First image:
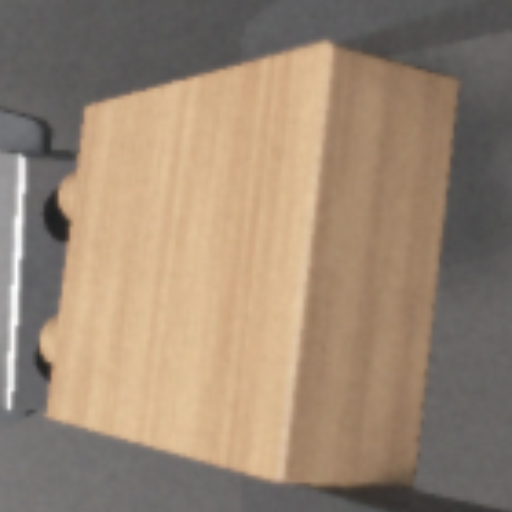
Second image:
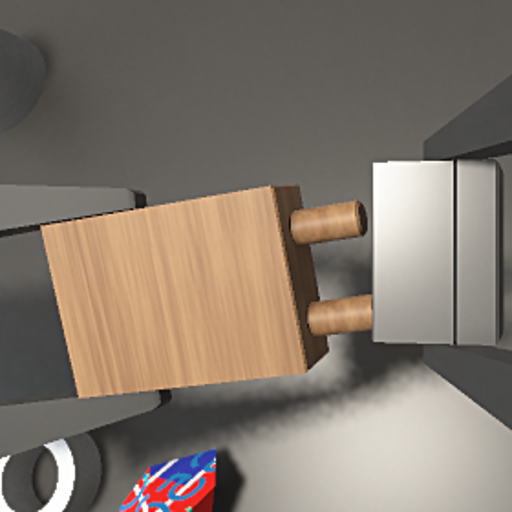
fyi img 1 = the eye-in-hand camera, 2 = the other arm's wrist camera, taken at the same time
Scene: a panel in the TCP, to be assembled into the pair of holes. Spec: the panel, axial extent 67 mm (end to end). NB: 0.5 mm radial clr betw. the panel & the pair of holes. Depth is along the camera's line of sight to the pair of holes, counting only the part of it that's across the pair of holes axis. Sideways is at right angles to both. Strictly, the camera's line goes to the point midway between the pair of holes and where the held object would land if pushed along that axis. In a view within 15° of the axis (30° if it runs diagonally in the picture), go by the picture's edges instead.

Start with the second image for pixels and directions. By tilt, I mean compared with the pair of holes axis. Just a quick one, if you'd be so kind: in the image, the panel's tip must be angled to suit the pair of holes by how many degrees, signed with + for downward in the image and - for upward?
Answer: +8°

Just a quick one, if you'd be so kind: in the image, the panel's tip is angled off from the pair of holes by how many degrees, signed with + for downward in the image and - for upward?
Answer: -8°

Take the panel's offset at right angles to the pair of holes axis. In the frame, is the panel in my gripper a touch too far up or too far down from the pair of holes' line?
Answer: down
